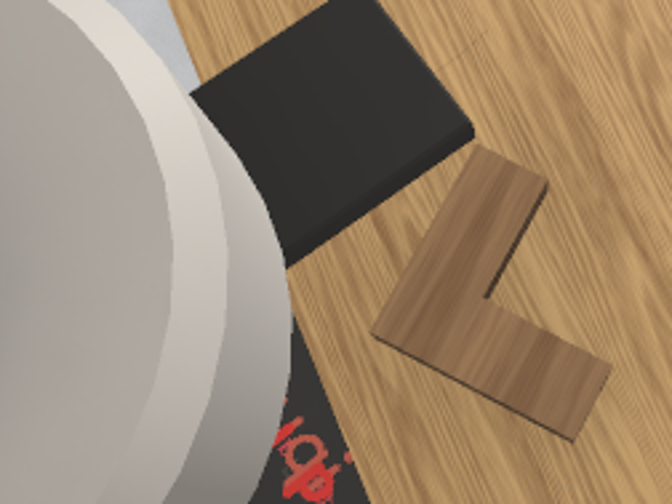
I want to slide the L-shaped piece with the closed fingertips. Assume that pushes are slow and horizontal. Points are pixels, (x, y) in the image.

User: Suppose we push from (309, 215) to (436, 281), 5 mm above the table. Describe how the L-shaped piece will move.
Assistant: It slides along with almost no turn.
